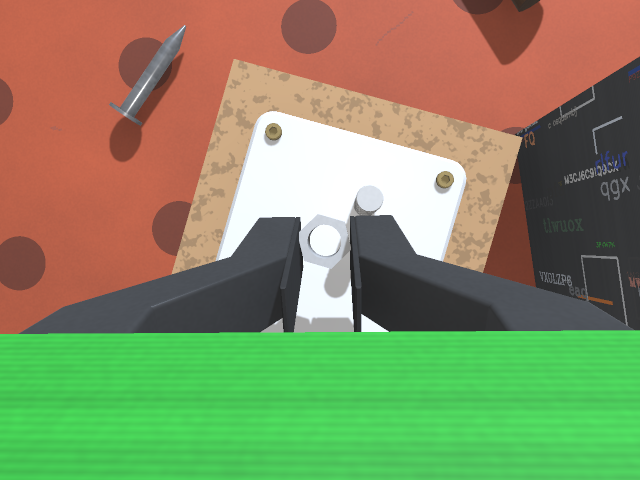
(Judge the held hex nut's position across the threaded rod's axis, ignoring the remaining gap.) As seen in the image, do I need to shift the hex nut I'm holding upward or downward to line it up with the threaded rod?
upward

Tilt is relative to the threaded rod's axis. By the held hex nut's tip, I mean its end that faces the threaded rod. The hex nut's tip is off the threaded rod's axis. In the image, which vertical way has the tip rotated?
Up

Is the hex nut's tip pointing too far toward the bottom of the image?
No

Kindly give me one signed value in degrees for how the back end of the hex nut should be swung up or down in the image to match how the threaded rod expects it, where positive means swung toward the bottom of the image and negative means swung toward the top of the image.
-4°

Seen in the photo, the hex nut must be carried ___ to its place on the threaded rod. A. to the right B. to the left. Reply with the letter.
A

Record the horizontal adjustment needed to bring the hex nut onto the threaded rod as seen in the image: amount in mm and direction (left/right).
9.3 mm right
